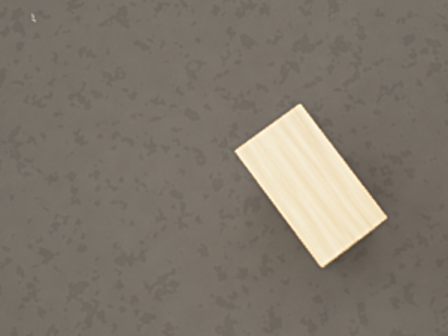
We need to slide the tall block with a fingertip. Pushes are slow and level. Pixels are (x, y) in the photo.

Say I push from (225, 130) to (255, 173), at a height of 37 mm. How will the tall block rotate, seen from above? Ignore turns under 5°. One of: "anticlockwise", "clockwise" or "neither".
anticlockwise
